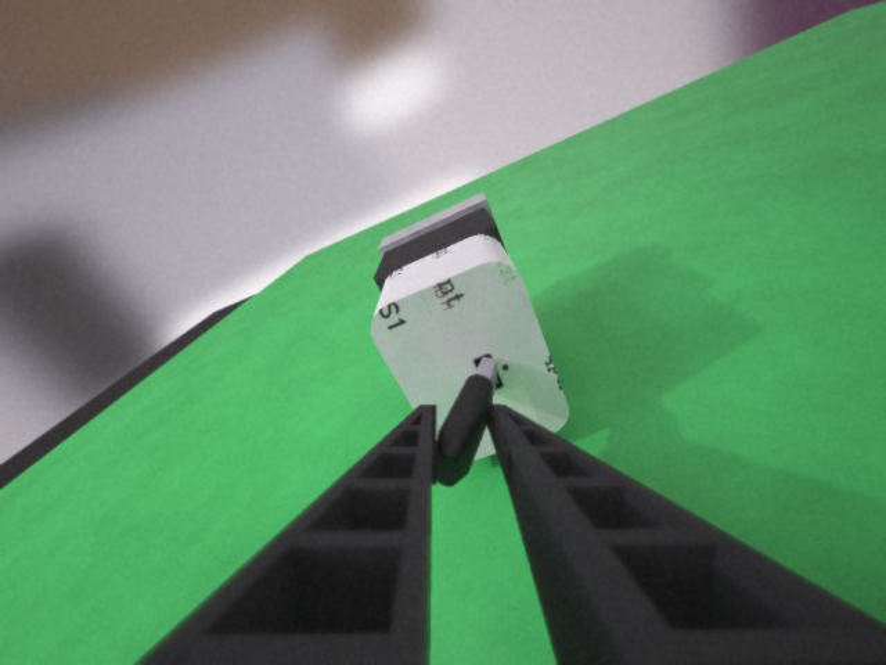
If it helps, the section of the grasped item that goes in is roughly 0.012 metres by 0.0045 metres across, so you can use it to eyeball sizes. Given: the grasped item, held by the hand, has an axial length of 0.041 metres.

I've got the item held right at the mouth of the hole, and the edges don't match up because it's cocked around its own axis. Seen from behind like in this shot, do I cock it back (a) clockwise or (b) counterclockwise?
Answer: b
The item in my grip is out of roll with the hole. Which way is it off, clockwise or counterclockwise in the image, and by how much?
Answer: Clockwise, by 24°.
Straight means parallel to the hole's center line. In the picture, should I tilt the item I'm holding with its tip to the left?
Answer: Yes
